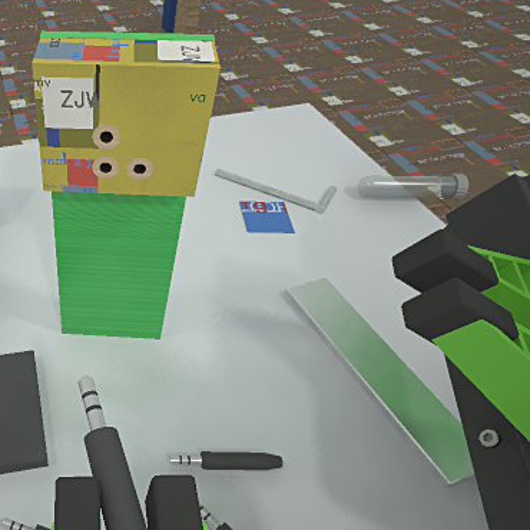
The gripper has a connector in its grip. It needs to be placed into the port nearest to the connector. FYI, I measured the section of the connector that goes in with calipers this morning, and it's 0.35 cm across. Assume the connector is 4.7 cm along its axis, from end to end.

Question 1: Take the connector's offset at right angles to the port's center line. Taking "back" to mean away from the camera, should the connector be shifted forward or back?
forward

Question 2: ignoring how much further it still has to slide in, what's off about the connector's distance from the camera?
it's too far

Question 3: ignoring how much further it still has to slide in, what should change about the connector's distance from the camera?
make it closer

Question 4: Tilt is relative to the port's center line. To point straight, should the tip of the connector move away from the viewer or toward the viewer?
toward

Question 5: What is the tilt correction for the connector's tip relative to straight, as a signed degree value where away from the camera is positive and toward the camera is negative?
-2°

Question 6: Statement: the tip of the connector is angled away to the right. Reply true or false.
false
